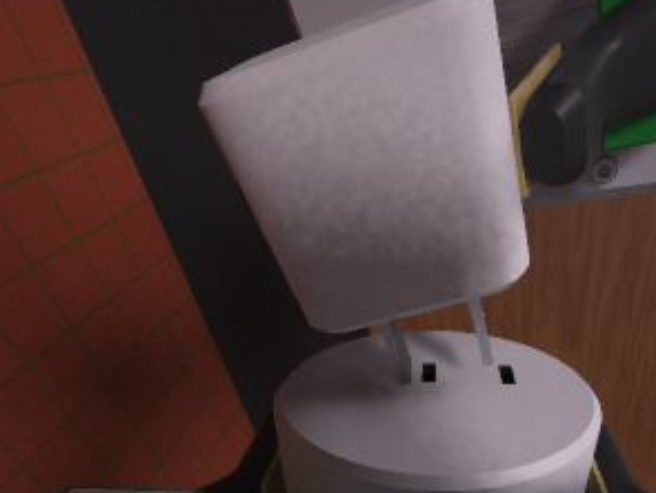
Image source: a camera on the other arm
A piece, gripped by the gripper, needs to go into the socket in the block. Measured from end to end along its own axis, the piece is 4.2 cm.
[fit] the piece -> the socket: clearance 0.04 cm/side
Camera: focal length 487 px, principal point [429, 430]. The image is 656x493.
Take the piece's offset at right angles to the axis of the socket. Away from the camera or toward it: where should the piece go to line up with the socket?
Away from it
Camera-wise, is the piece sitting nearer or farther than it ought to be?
nearer
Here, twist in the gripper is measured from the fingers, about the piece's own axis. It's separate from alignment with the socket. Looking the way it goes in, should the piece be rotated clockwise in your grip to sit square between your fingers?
Yes
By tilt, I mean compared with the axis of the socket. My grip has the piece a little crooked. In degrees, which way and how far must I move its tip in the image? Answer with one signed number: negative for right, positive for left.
16°
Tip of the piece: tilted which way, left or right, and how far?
16° to the right
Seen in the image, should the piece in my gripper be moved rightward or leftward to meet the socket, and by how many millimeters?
Rightward, 3.4 mm
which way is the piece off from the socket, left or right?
left
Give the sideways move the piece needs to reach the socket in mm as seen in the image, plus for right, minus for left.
+3.4 mm
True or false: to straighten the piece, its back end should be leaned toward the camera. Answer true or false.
false
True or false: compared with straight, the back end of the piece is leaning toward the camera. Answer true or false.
true
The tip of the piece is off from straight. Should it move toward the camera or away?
toward
